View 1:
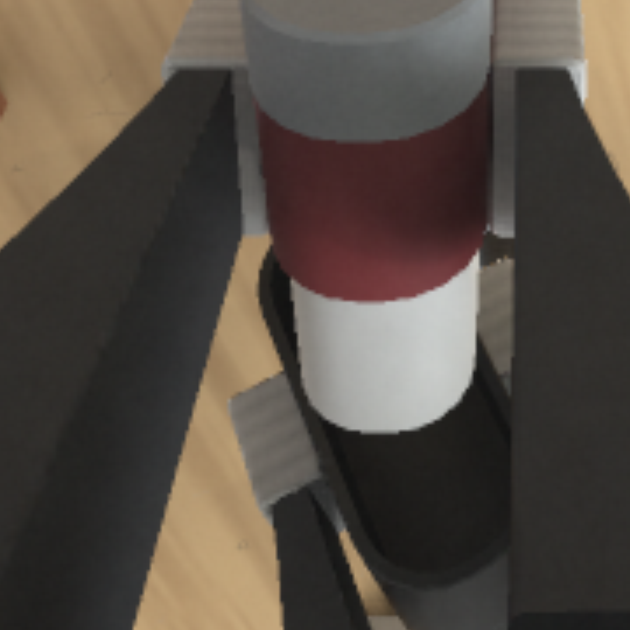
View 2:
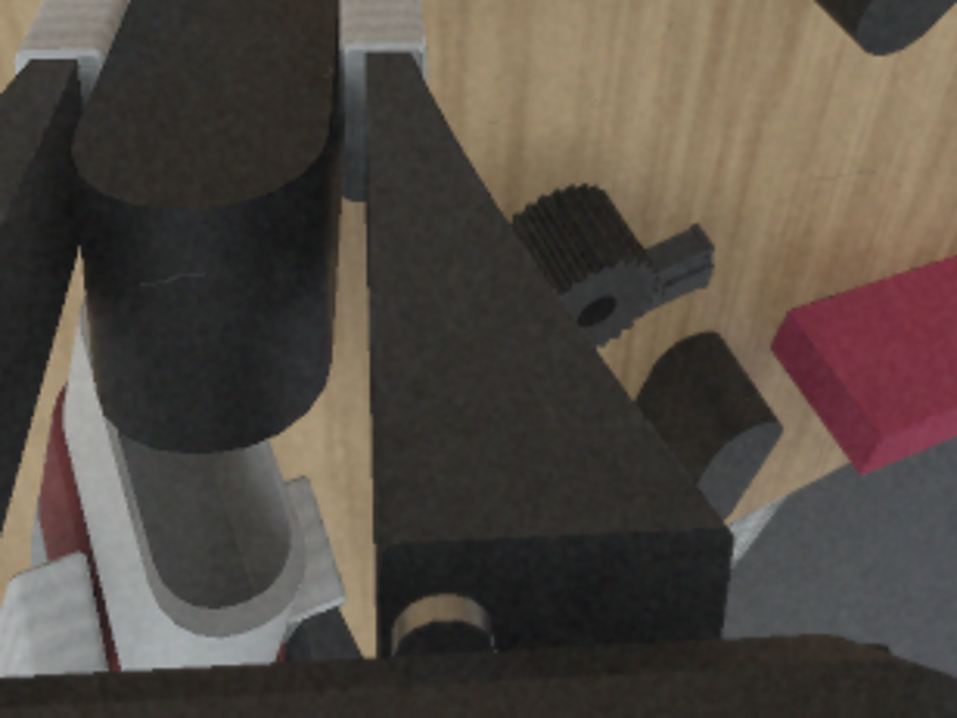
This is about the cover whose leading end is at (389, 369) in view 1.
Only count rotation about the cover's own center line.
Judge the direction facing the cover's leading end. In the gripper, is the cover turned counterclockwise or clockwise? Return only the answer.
Counterclockwise
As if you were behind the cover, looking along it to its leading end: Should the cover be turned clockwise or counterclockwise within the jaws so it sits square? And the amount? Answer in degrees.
Counterclockwise, 2°
